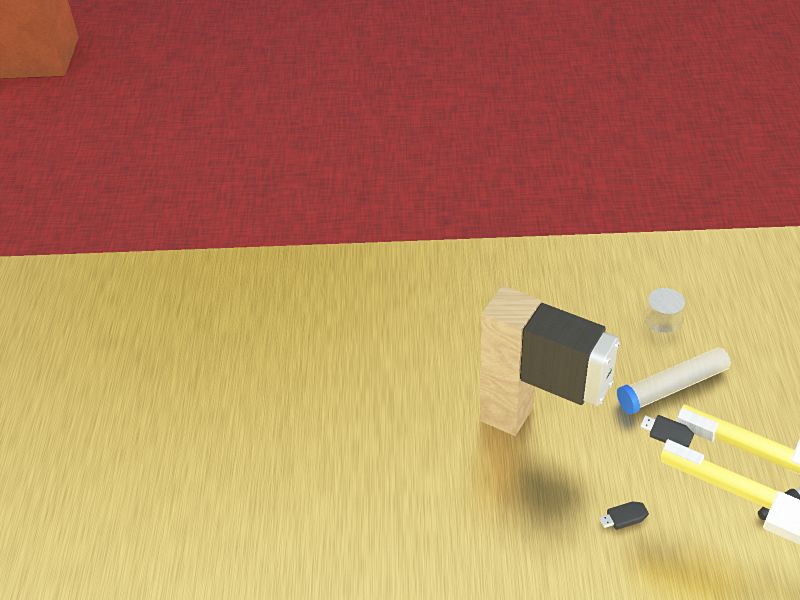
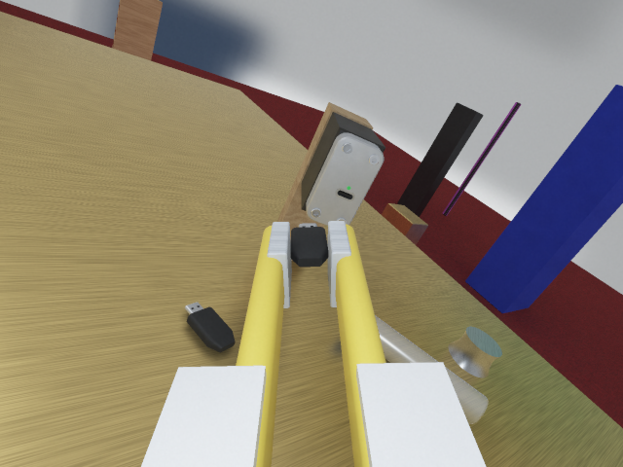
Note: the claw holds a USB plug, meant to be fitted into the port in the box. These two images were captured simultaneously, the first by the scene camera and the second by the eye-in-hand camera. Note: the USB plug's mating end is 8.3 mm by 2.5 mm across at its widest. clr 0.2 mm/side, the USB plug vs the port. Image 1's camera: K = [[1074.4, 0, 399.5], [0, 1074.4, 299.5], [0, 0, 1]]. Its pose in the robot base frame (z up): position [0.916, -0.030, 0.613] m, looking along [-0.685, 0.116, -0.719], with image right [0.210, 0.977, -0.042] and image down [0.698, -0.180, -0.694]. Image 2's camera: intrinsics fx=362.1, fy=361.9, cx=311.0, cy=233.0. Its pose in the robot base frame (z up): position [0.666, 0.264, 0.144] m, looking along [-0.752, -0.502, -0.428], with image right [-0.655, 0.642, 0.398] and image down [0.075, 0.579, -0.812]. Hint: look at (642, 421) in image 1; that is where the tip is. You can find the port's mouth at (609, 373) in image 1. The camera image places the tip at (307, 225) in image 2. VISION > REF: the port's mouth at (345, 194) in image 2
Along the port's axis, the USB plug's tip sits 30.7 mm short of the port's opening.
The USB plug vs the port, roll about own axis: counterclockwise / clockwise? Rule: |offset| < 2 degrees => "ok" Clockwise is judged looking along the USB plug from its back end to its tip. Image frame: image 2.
Counterclockwise
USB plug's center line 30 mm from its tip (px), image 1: (689, 439)
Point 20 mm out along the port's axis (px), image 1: (639, 385)
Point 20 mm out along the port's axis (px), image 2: (349, 211)
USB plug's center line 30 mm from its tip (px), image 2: (309, 261)
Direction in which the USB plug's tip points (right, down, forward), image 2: [-0.04, -0.46, 0.89]
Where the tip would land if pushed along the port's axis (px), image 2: (306, 198)
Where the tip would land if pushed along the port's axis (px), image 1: (596, 402)
